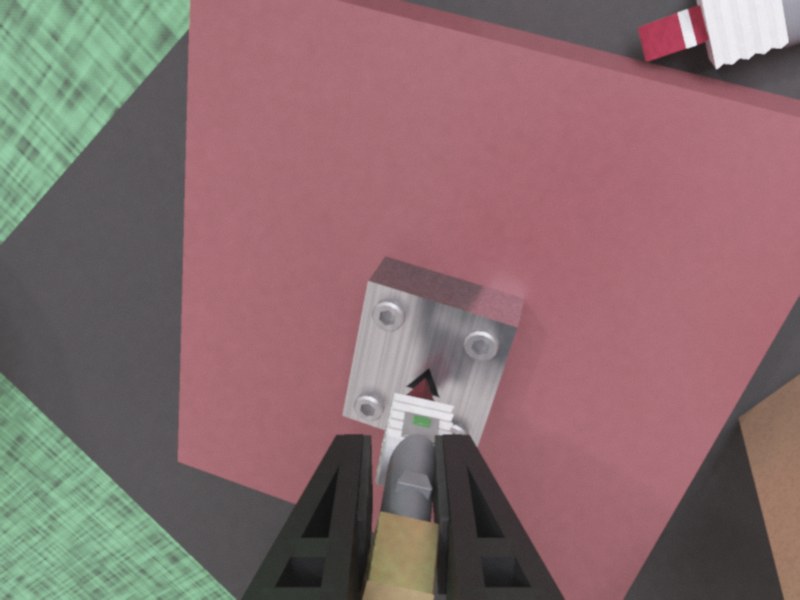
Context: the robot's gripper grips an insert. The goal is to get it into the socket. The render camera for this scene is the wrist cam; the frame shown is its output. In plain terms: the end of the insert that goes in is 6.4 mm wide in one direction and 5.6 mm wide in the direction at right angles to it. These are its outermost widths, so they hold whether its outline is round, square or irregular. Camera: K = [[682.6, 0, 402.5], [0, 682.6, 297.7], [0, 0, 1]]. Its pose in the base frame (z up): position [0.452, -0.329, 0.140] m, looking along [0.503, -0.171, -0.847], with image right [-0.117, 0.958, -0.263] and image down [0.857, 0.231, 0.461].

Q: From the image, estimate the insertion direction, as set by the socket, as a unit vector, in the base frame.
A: [0.00, 0.00, -1.00]
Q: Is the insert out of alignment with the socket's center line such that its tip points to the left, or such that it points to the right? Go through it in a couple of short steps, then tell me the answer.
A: Tip at [421, 391]
30 mm back along its center line: [406, 505]
If it were straight, that would be at [377, 498]
The difference has a component of 29.2 px to the right
At about 6.17 px/mm, that's 29.2 / 6.17 = 4.7 mm
Its tail end leans asin(4.7 / 30) = 9° that way, so its tip points to the left
Answer: left
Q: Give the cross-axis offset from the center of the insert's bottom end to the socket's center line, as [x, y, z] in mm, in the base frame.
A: [0.0, 0.0, 0.0]
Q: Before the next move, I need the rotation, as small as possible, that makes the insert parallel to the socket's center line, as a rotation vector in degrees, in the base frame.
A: [9, 0, 0]
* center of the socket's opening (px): [424, 384]
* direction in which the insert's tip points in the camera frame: [0.11, -0.50, 0.86]
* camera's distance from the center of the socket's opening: 14.0 cm
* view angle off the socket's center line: 38°
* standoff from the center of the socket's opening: 2.6 mm
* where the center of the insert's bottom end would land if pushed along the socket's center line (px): [425, 384]
